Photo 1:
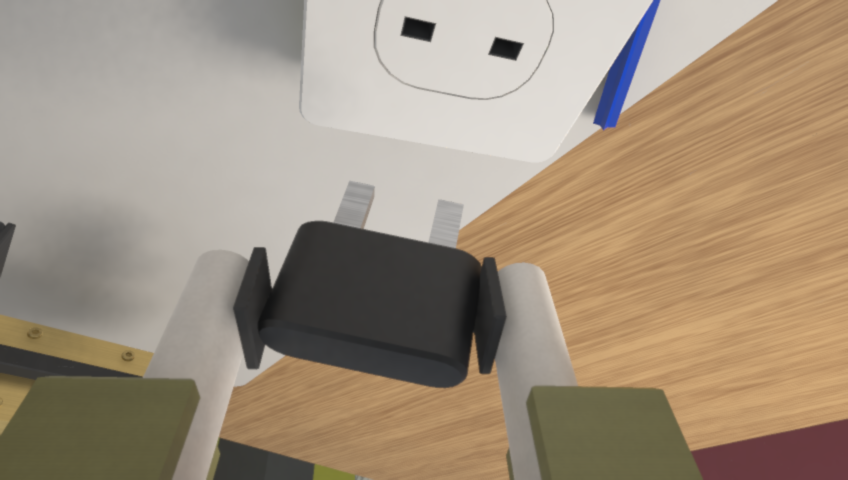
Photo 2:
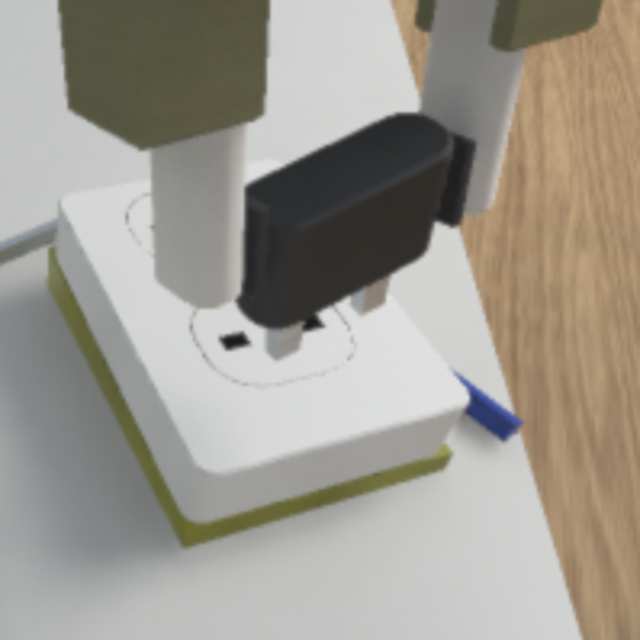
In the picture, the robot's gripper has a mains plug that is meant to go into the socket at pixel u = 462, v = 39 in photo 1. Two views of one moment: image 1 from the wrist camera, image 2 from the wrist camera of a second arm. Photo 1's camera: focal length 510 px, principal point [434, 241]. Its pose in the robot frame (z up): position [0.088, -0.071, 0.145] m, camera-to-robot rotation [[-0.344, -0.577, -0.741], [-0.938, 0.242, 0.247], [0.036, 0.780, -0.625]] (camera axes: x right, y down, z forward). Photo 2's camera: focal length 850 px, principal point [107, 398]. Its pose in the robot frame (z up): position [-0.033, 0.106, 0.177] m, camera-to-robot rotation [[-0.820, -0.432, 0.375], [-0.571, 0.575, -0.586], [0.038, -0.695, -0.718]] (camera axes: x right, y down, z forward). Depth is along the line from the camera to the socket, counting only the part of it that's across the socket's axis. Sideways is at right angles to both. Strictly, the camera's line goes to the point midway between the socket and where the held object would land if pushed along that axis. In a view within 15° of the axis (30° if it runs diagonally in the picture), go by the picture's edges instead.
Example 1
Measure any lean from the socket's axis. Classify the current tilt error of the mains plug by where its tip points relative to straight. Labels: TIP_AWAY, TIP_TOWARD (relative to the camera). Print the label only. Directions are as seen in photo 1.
TIP_AWAY
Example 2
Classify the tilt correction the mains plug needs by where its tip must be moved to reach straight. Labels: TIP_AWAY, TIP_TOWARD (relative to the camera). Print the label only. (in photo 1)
TIP_TOWARD
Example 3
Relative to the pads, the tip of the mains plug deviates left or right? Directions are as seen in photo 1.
right
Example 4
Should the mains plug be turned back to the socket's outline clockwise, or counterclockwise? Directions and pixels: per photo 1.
clockwise
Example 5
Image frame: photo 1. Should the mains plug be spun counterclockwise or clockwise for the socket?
Clockwise
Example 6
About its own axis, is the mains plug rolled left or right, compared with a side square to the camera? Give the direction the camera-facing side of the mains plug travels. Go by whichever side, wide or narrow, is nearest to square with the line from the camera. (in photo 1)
left
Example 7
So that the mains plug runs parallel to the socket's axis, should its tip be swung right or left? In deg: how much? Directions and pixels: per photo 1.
left, 11°
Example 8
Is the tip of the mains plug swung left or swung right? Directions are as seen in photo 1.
It's swung right.
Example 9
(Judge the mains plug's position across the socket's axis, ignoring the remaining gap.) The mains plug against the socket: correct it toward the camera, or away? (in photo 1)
toward the camera
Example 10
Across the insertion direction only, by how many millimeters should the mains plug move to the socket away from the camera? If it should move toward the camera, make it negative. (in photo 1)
-22.9 mm
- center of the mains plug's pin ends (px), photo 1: [406, 196]
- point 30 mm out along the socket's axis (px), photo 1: [469, 127]
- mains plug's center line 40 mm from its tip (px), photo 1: [364, 344]
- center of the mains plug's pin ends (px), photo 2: [325, 328]
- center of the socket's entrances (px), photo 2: [272, 332]
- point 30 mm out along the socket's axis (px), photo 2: [300, 243]
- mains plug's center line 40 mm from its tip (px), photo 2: [344, 181]
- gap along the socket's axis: 29.3 mm
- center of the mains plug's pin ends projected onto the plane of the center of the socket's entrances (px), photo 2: [293, 413]
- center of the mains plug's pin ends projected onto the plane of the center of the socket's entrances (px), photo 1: [408, 114]
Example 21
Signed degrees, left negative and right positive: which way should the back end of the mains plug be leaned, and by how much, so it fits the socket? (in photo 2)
+9°
